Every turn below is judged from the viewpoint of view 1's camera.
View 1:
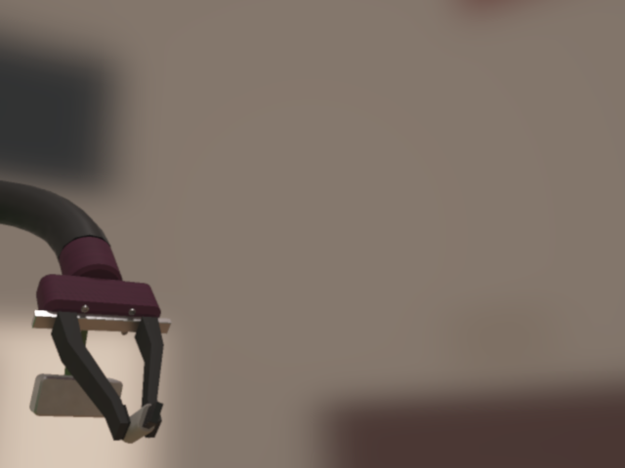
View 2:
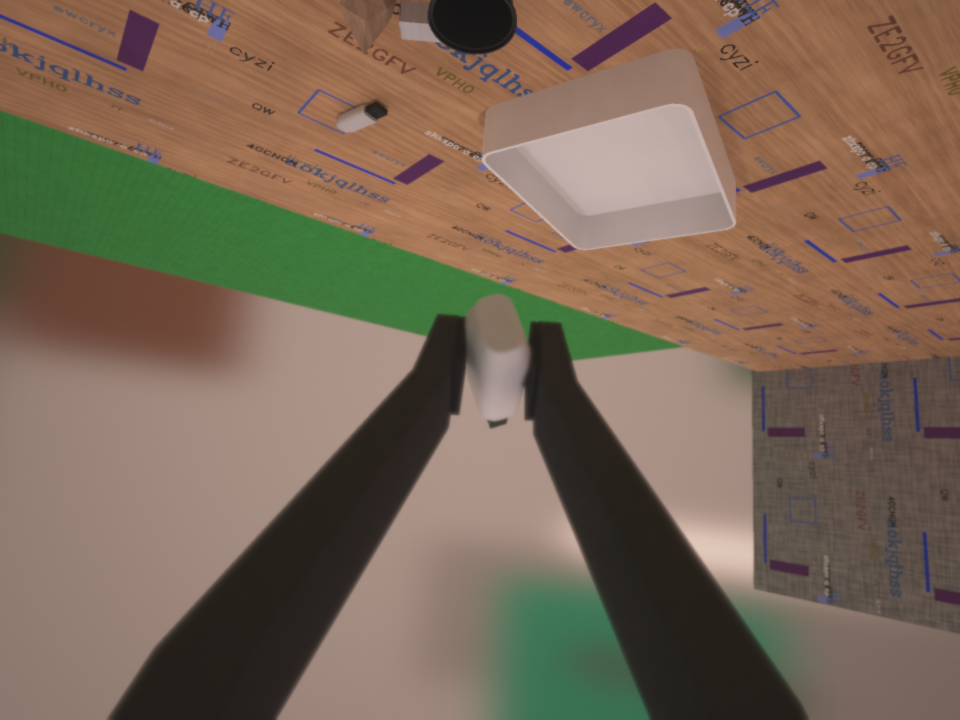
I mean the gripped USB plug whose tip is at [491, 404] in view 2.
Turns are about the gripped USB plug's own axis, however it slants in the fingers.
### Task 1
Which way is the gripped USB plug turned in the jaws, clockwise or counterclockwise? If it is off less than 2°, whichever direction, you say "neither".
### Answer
clockwise
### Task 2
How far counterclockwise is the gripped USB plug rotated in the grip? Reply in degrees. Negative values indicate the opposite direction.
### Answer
-22
